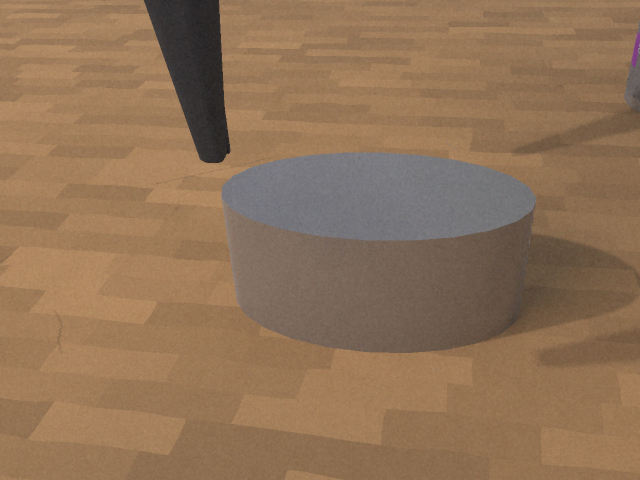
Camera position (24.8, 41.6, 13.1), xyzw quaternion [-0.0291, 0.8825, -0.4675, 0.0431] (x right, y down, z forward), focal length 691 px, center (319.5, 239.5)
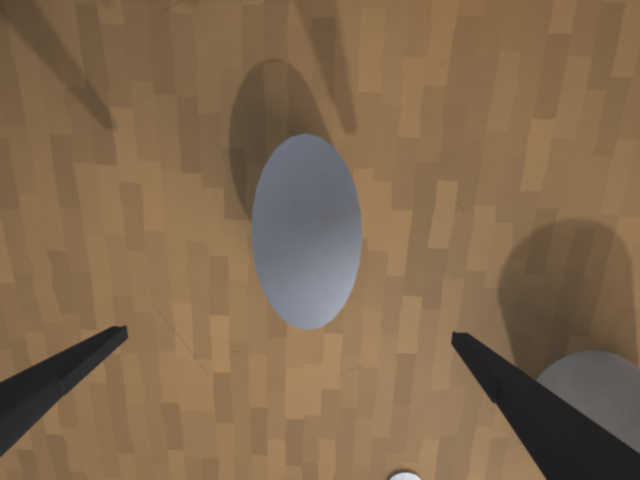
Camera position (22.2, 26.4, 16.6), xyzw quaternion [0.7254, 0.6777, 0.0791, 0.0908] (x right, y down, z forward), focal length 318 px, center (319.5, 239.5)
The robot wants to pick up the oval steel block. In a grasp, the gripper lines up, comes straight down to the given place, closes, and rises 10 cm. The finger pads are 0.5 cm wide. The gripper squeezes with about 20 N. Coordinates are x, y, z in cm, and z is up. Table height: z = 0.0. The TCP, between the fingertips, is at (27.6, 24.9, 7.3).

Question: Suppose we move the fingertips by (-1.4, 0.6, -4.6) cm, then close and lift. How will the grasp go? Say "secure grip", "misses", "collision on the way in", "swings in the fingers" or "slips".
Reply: secure grip
